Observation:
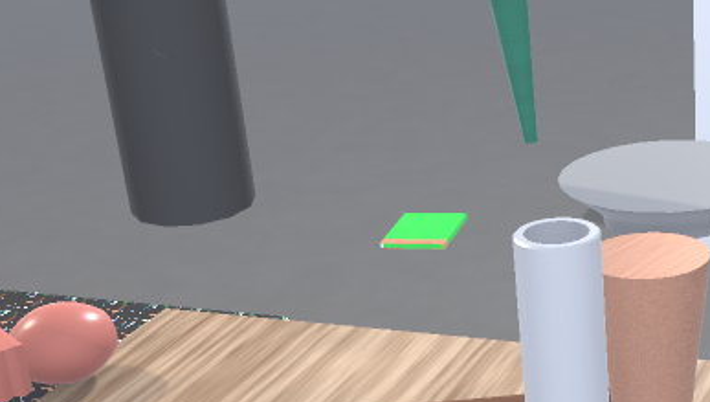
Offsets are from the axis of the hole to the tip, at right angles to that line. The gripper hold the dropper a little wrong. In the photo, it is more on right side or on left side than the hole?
Left side

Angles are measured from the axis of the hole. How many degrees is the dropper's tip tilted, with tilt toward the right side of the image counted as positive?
5°

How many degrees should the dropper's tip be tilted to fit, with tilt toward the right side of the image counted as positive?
-5°

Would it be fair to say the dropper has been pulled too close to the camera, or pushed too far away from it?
pulled

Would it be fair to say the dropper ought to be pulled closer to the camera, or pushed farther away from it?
pushed

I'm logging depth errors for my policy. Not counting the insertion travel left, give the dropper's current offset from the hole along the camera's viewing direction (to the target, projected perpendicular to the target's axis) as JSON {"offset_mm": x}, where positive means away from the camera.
{"offset_mm": -8}
